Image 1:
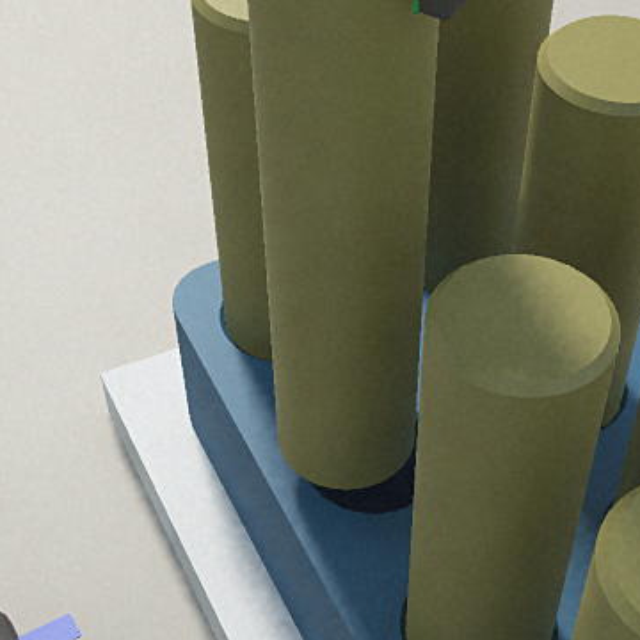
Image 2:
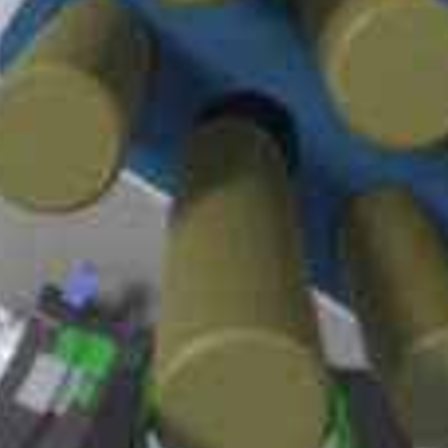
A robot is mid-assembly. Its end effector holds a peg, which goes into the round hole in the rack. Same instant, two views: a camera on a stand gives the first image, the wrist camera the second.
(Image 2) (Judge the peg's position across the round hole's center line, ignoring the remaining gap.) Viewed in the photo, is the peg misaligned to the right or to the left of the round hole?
Left
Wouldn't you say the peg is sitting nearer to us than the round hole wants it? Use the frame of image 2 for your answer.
No
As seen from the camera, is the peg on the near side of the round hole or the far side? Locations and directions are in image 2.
far
